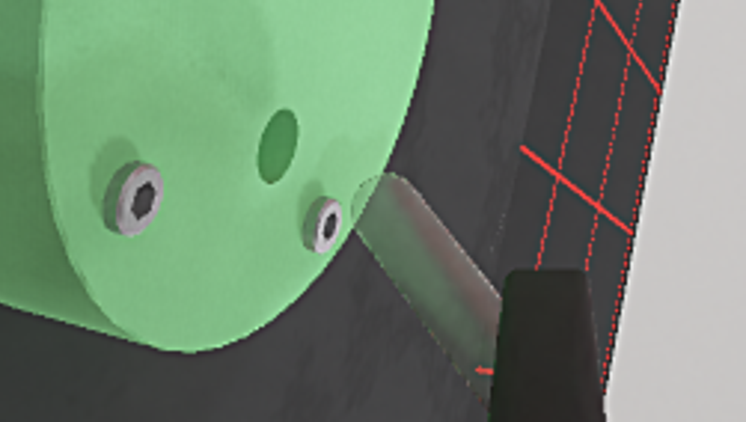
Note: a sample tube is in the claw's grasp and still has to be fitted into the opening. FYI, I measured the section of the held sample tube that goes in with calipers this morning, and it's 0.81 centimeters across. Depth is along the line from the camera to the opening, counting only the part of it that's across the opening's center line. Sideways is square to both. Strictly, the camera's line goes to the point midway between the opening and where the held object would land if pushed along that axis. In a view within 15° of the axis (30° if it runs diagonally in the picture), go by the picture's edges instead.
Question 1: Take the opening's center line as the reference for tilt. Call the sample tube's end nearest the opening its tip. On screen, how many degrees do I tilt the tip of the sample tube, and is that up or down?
32.2°, down
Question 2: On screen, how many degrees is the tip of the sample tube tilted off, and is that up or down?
32.2°, up
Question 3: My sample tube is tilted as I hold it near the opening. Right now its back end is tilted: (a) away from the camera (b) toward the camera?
b
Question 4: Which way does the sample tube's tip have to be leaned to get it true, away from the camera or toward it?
Toward
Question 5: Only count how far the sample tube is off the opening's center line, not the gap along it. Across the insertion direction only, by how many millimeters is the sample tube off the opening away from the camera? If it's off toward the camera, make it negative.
+8.2 mm
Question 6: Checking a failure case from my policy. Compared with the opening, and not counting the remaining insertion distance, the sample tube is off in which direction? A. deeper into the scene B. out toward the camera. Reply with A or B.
A
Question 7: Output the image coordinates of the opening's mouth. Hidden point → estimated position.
[278, 145]
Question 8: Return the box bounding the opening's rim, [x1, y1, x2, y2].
[257, 108, 298, 183]
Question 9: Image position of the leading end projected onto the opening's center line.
[342, 159]
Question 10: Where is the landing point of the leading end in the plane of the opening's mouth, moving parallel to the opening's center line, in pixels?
[305, 172]
